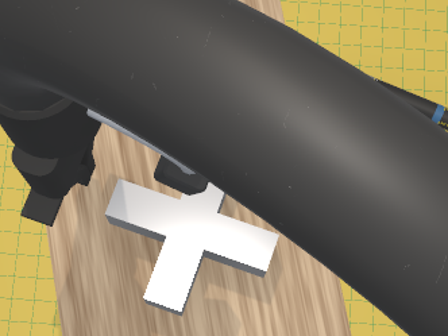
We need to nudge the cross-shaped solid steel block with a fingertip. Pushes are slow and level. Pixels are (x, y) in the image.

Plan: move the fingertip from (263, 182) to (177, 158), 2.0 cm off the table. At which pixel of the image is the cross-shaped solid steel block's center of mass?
(192, 228)

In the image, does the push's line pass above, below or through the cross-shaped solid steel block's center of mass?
Above it

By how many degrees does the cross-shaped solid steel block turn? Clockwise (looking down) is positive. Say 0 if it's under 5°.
-35
